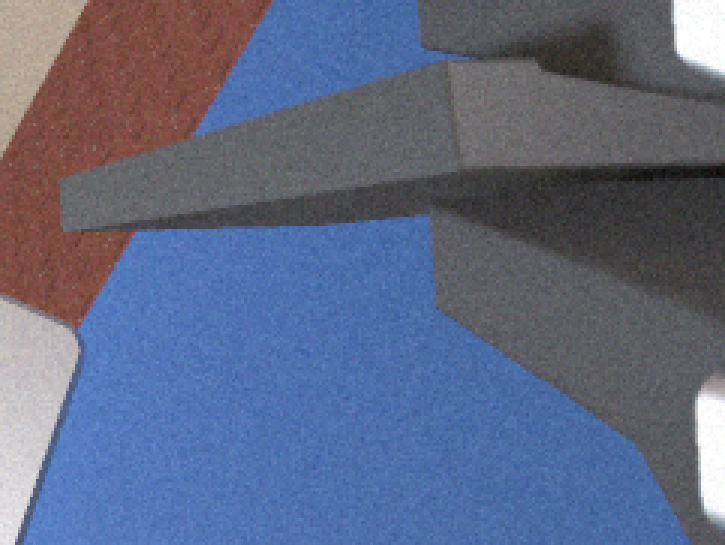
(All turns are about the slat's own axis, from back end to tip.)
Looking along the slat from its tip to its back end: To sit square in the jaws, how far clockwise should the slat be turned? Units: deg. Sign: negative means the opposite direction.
3
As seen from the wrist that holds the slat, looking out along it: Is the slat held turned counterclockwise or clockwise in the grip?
clockwise
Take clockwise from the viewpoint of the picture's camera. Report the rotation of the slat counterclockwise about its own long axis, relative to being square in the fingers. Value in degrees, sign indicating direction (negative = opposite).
-3
